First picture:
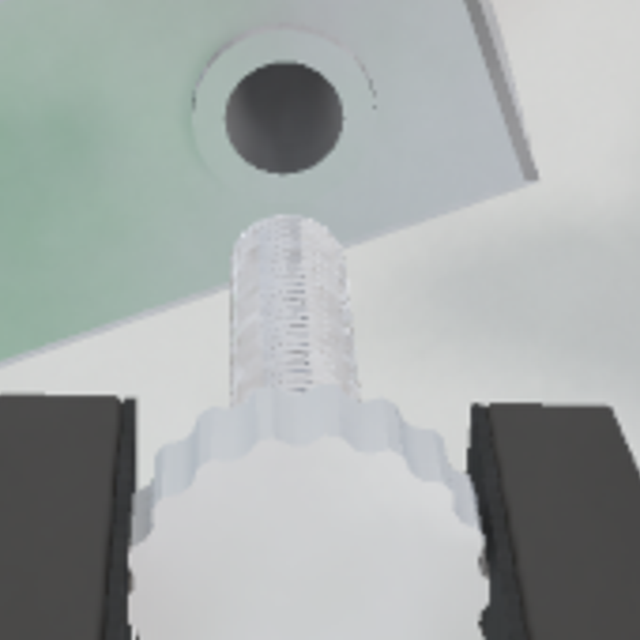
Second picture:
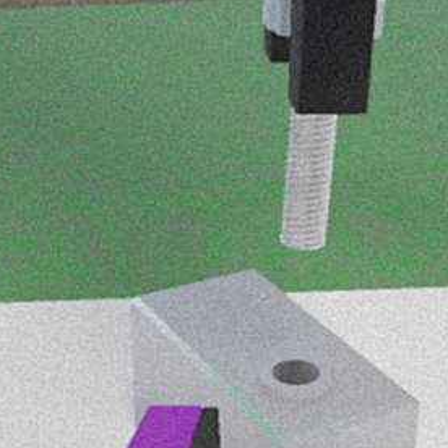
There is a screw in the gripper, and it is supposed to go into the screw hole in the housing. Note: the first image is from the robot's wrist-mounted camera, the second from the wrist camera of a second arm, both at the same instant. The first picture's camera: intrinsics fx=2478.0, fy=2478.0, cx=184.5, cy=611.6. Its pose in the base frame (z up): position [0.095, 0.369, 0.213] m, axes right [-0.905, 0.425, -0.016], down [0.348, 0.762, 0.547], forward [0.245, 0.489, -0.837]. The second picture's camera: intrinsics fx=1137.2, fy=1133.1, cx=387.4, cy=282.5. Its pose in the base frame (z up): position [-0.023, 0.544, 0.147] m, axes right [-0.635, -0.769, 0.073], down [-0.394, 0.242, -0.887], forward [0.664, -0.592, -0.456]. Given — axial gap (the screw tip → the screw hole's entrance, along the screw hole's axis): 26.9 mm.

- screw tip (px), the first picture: (287, 266)
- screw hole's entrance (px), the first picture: (284, 118)
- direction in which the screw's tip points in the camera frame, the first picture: [0.01, -0.51, 0.86]
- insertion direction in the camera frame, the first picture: [0.02, -0.55, 0.84]
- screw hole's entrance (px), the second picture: (295, 372)
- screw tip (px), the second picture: (302, 241)
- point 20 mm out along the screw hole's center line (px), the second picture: (299, 277)
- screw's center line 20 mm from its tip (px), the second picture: (312, 134)
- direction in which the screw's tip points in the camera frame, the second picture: [-0.12, 0.89, 0.45]
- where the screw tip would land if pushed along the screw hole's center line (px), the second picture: (297, 371)
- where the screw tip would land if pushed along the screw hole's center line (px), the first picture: (280, 115)
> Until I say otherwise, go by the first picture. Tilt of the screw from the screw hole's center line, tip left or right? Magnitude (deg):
0°
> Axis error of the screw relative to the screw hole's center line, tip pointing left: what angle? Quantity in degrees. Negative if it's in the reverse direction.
0
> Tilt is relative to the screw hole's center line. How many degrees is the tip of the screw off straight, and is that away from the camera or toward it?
2°, away from the camera
